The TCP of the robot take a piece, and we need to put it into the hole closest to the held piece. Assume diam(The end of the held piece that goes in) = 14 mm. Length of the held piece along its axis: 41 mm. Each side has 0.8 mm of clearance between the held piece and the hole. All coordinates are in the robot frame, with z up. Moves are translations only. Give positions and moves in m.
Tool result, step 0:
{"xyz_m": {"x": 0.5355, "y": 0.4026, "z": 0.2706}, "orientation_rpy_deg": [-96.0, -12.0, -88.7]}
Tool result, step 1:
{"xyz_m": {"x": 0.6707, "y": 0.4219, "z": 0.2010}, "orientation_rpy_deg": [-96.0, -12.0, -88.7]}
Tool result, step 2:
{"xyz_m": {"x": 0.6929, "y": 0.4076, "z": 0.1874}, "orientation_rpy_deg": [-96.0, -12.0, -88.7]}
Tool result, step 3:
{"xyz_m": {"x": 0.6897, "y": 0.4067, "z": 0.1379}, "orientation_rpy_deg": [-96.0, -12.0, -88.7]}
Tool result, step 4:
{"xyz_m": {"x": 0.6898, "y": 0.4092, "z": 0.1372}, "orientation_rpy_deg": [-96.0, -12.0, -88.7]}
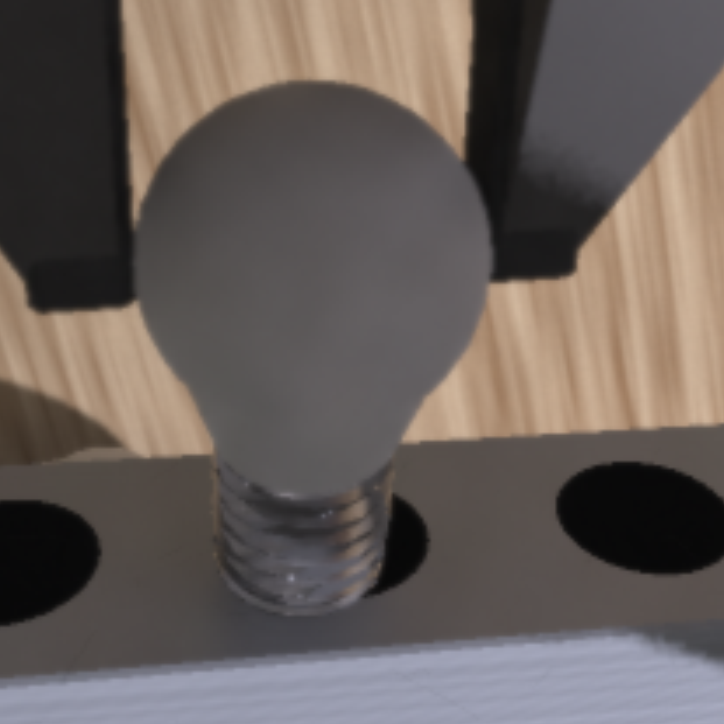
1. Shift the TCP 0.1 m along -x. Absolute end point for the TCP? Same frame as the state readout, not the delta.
{"x": 0.5898, "y": 0.4092, "z": 0.1372}
